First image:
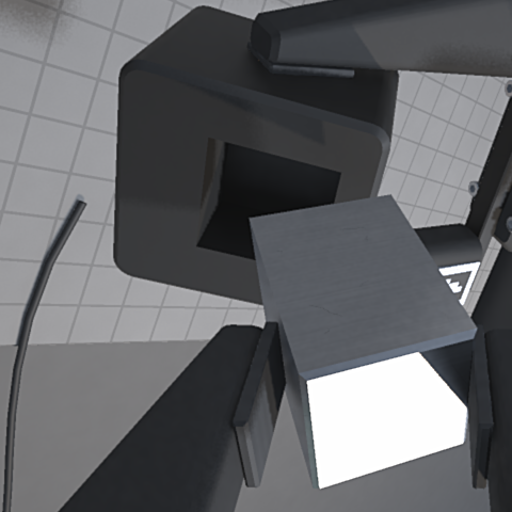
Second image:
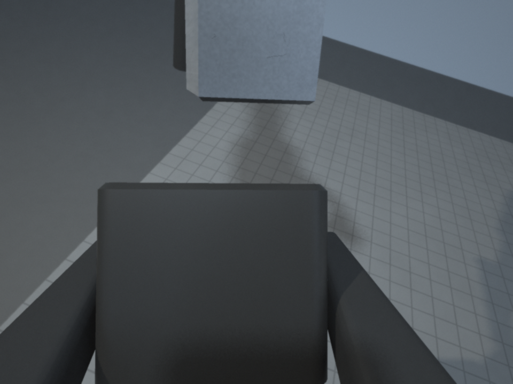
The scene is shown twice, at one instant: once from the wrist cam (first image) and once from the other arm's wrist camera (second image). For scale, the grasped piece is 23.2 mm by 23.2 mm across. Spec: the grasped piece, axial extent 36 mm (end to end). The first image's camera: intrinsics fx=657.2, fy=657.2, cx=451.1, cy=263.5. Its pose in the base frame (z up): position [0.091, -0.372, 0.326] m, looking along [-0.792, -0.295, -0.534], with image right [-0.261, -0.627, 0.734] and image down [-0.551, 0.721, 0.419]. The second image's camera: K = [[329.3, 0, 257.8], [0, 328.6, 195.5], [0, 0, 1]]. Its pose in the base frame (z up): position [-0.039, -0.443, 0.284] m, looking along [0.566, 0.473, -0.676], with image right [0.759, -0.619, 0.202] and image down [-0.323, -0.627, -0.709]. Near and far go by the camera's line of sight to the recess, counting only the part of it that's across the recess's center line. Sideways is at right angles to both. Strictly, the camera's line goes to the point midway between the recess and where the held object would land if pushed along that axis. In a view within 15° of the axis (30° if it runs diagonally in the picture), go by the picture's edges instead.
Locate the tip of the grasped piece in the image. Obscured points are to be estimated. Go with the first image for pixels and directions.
[325, 260]
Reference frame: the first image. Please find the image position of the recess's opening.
[266, 210]
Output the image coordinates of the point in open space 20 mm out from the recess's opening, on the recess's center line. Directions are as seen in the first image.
[242, 268]
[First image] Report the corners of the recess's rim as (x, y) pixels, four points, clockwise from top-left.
[208, 137], [341, 172], [316, 274], [195, 246]
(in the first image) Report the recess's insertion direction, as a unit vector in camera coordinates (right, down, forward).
[-0.02, -0.56, 0.83]
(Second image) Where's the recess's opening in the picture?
[224, 187]
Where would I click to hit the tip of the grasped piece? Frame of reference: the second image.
[244, 98]
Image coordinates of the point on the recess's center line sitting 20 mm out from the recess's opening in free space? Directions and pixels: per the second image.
[224, 111]
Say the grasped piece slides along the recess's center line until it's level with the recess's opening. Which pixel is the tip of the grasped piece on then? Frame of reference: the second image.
[244, 184]
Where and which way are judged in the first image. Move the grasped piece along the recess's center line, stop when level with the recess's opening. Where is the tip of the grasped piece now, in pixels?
[338, 205]
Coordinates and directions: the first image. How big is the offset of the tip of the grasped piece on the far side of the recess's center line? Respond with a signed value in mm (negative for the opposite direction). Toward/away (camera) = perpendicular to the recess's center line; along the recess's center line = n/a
-6
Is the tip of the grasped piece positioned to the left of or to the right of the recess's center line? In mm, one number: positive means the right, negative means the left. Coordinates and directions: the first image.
13
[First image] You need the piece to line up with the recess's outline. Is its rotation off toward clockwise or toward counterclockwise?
It's off toward counterclockwise.
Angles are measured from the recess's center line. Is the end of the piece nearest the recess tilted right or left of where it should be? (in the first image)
left
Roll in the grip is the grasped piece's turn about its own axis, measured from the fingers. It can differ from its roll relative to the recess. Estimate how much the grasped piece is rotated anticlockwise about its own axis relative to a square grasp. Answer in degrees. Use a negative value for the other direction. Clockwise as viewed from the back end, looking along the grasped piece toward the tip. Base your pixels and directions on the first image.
-1
